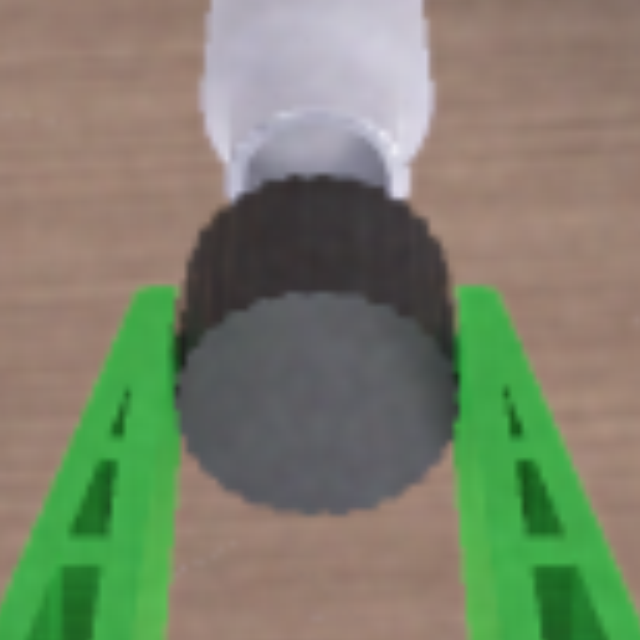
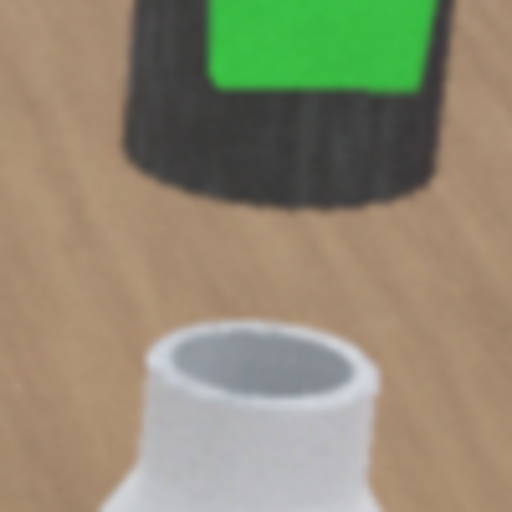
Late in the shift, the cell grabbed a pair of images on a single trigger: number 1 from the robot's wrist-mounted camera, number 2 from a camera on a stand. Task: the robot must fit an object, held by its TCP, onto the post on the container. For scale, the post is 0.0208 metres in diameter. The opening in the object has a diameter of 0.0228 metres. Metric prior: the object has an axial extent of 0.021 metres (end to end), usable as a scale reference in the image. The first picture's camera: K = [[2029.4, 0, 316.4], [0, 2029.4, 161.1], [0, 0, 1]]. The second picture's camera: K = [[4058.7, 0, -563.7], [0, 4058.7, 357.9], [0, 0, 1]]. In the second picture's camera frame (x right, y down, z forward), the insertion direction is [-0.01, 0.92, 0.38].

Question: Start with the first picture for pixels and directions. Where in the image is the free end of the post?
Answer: [316, 186]
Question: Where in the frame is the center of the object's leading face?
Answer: [317, 284]
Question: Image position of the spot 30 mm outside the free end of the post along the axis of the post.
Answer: [317, 344]
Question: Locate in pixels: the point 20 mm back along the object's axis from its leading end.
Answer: [317, 402]
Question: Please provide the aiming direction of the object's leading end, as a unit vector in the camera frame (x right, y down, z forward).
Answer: [0.00, -0.53, 0.85]
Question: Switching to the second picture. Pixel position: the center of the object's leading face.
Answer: [277, 157]
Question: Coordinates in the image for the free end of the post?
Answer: [262, 363]
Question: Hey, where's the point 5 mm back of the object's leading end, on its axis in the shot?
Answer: [282, 105]
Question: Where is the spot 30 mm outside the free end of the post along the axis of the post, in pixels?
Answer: [292, 54]
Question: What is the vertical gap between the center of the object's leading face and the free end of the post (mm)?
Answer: 20 mm
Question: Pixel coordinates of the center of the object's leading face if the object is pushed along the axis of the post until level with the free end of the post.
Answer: [258, 362]
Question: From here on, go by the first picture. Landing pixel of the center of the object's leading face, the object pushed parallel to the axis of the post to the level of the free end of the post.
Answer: [317, 183]
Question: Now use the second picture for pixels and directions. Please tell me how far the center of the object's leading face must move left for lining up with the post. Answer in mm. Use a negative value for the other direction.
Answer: 0
